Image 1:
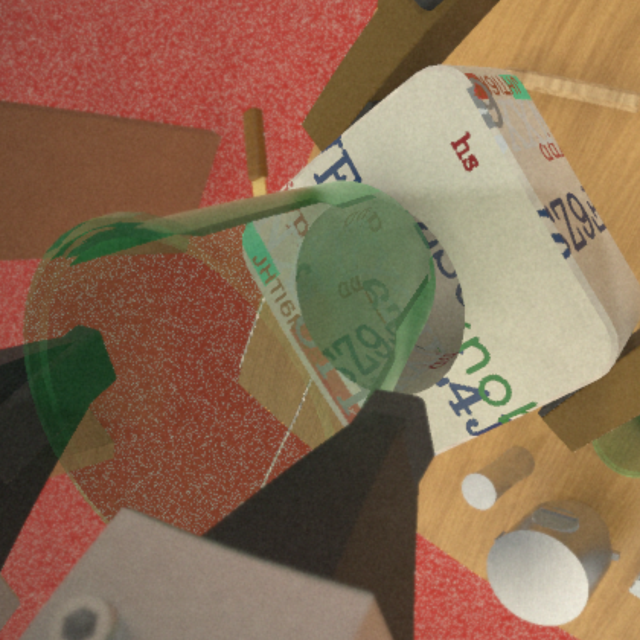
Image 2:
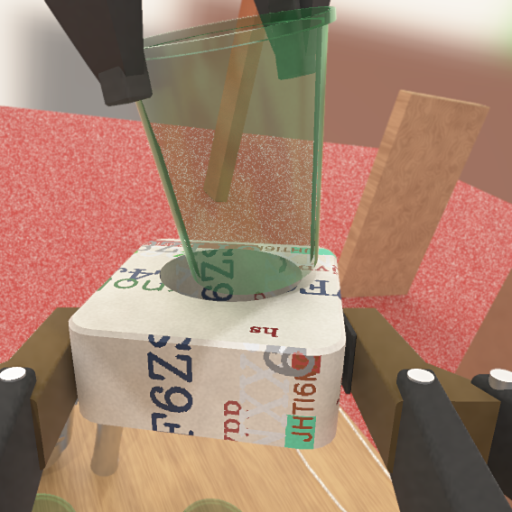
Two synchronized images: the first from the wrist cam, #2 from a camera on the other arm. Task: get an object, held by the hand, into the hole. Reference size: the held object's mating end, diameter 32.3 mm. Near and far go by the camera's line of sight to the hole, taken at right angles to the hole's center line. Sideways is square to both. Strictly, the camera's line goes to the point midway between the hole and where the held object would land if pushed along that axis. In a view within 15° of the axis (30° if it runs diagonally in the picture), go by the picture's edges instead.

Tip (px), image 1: (349, 273)
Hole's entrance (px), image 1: (373, 301)
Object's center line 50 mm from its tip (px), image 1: (180, 413)
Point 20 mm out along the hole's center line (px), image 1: (306, 340)
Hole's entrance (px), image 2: (230, 271)
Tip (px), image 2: (253, 260)
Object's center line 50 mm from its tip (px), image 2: (224, 50)
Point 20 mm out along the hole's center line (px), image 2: (230, 197)
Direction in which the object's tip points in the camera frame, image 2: [0.17, 0.86, 0.48]
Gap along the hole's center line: 4 mm
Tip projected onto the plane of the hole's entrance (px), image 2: (253, 275)
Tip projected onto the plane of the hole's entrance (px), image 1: (362, 267)

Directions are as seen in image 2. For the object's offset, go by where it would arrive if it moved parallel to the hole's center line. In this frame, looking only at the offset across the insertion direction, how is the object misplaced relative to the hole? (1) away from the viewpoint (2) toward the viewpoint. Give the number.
2

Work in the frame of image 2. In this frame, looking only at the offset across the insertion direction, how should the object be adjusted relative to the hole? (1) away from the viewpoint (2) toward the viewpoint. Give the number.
1

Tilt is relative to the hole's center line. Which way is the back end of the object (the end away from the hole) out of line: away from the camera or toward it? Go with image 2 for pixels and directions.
Toward it

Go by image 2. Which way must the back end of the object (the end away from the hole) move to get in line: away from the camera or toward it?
Away from the camera

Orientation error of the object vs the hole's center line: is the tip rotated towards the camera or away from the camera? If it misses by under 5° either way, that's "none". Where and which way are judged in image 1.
Away

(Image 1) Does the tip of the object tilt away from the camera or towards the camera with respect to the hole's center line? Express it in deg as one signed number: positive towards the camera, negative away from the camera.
-10
